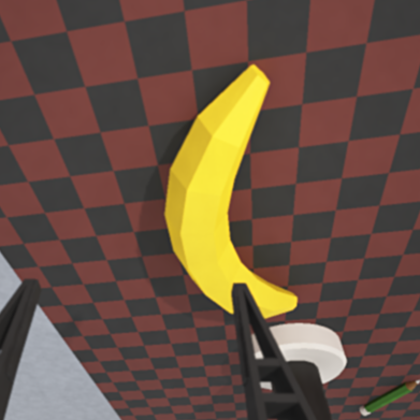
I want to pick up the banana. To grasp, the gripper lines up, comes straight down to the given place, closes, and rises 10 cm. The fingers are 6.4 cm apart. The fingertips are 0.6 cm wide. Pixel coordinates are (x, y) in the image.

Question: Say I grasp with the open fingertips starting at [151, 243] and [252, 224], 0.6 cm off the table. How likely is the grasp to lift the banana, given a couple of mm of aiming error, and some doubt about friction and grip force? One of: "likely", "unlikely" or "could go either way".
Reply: likely
